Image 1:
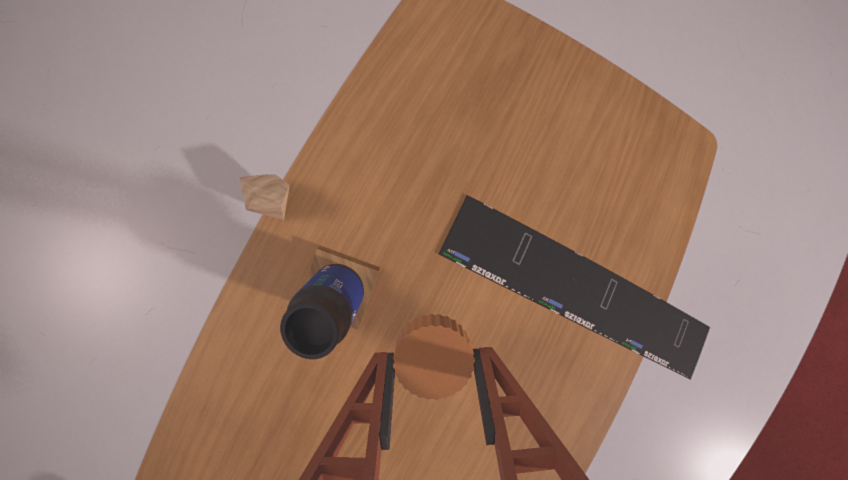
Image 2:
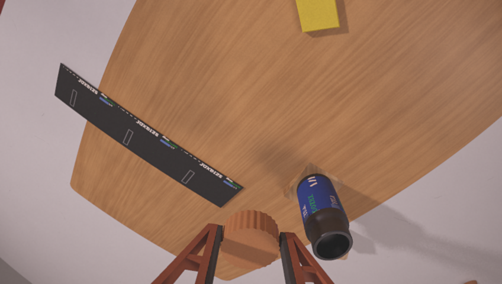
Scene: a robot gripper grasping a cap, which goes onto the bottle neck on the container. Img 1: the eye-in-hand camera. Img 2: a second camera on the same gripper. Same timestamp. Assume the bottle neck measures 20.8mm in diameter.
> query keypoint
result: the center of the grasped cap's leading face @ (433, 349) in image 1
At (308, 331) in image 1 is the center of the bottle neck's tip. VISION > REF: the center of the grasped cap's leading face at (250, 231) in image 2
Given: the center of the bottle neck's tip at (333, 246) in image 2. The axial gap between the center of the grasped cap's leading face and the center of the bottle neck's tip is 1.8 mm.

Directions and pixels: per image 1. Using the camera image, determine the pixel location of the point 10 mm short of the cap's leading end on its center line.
(433, 361)
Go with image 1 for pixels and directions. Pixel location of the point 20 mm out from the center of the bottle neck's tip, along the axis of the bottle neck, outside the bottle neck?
(293, 354)
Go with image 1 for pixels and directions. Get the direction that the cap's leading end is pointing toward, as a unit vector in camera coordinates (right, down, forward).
[0.00, -0.13, 0.99]
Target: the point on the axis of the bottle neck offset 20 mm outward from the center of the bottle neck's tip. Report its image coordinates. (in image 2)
(342, 276)
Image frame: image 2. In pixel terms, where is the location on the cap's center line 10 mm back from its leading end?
(250, 246)
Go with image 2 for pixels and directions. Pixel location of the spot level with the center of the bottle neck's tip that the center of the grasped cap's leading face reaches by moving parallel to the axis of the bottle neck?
(250, 229)
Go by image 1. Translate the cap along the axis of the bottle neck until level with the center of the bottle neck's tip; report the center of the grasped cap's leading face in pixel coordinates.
(433, 347)
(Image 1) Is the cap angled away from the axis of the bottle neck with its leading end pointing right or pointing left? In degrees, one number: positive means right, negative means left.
0
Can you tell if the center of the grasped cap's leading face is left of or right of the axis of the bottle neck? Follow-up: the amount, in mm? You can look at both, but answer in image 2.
Left, 37.3 mm
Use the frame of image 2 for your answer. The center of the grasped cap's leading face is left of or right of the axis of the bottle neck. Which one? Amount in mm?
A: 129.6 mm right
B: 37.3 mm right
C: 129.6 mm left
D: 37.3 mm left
D
